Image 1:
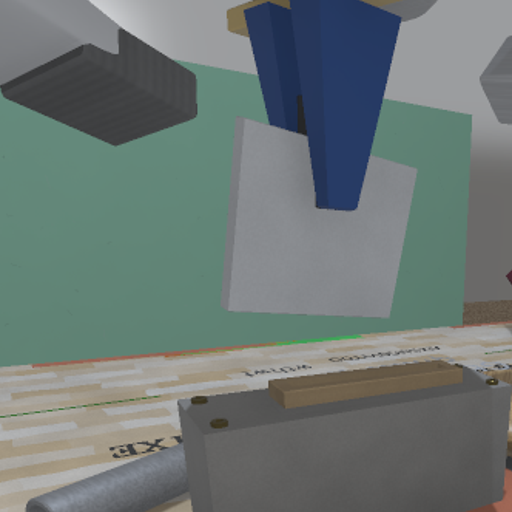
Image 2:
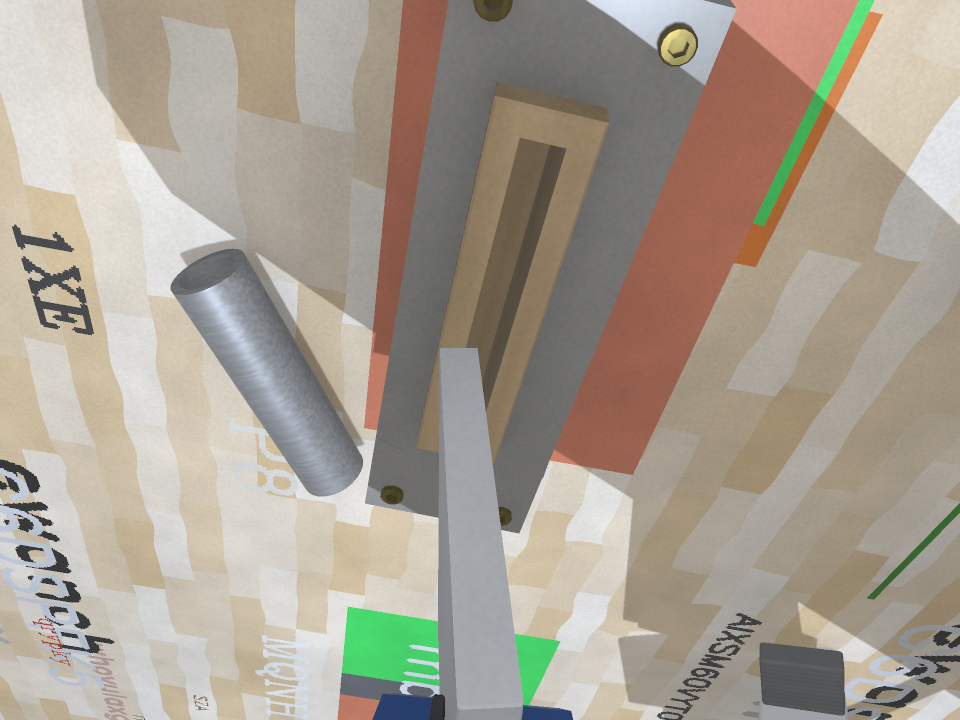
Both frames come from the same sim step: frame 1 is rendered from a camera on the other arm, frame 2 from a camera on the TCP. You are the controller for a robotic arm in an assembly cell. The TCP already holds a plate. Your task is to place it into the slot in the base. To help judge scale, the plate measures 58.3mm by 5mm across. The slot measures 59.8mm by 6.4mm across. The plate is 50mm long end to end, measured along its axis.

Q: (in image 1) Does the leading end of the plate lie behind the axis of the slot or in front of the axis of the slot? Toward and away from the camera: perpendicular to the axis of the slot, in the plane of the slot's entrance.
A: In front
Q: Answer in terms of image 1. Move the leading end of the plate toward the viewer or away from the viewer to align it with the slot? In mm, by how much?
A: Away, 8 mm
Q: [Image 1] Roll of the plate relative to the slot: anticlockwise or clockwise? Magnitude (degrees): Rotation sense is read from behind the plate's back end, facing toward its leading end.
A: Anticlockwise, 10°
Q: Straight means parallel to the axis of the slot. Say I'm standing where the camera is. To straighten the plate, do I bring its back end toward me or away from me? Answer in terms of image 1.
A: Away
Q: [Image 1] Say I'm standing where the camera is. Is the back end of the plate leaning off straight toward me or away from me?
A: Toward
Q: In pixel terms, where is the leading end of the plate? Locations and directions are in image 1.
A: (313, 313)
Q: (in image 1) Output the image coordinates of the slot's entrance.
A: (372, 373)
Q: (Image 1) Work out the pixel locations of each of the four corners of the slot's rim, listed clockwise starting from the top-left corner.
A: (286, 381), (437, 363), (446, 367), (292, 386)
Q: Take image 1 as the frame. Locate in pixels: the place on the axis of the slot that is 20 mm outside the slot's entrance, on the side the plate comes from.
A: (371, 317)
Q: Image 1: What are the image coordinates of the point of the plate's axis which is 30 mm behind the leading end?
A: (327, 216)
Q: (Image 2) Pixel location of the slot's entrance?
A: (494, 317)
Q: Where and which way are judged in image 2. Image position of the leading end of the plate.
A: (454, 506)
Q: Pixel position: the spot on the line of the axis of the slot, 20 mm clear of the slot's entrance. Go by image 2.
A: (485, 403)
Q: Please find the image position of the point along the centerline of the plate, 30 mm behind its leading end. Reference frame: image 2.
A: (465, 685)
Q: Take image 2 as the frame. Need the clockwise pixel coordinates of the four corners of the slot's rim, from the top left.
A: (519, 137), (566, 148), (476, 445), (442, 438)
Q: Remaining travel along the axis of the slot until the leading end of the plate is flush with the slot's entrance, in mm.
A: 22 mm
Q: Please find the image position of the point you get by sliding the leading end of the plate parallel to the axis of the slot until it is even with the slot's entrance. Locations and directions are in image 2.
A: (467, 406)
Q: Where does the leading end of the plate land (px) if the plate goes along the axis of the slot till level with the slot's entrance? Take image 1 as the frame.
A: (316, 380)
